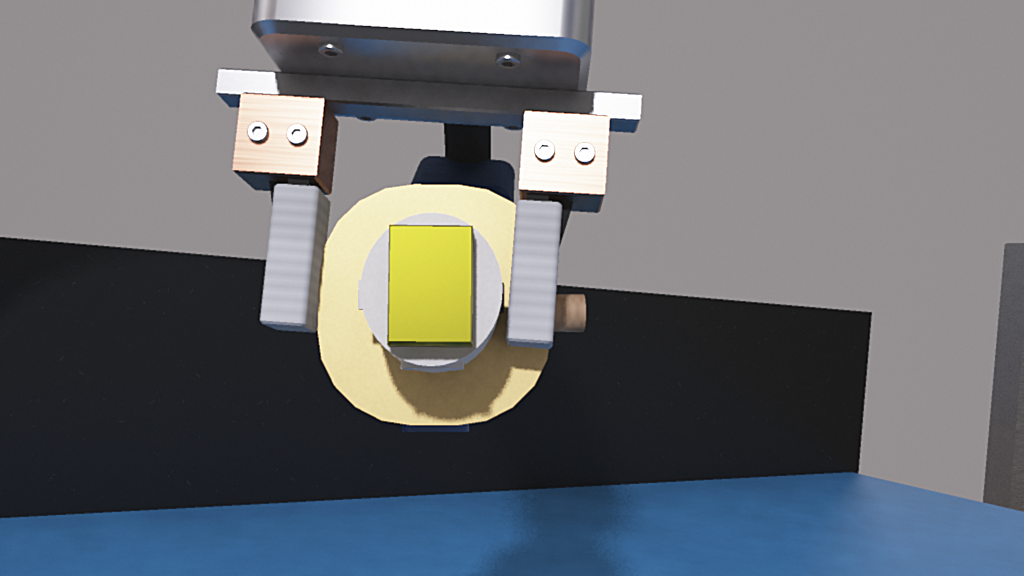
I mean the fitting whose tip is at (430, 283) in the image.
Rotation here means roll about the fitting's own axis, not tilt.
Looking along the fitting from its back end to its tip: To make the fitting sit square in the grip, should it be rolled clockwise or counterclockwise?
Counterclockwise
